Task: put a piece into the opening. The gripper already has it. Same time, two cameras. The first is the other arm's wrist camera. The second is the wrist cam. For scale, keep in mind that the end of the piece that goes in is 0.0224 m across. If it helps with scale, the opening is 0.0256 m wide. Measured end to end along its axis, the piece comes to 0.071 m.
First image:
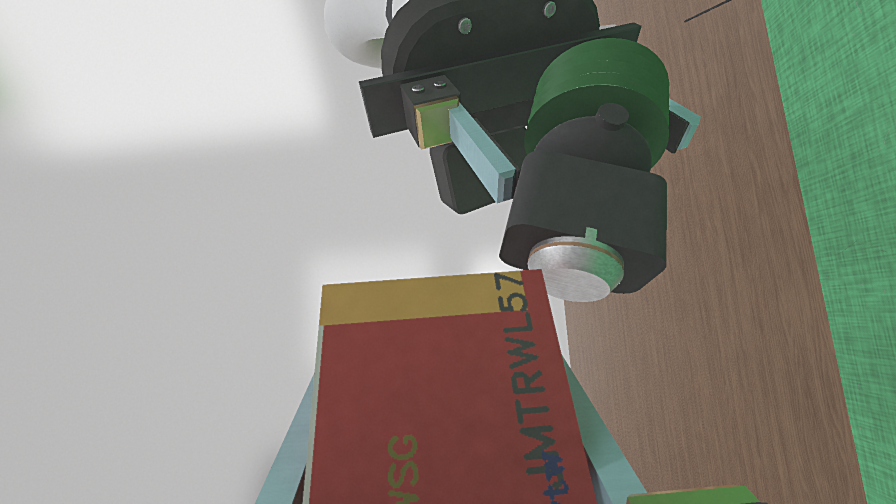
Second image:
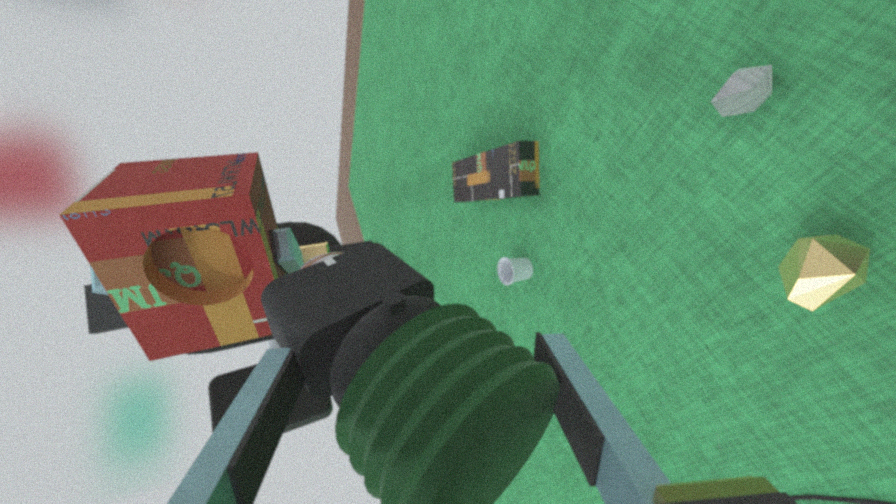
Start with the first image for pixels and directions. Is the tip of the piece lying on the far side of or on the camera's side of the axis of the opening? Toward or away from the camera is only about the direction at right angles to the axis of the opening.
camera's side
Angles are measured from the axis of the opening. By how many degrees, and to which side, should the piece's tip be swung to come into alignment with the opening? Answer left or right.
20.7 degrees, right
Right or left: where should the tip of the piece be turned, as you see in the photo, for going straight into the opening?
right
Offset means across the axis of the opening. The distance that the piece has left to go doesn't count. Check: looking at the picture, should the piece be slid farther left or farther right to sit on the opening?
Farther left
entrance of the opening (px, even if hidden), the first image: (447, 326)
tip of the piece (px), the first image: (571, 286)
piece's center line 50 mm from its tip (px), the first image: (591, 140)
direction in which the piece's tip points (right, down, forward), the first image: [-0.28, 0.85, -0.45]
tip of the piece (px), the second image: (322, 279)
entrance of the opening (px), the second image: (201, 268)
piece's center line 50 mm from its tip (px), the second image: (425, 388)
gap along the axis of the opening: 5.1 mm
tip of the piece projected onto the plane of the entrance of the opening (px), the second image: (320, 270)
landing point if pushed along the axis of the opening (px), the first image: (576, 306)
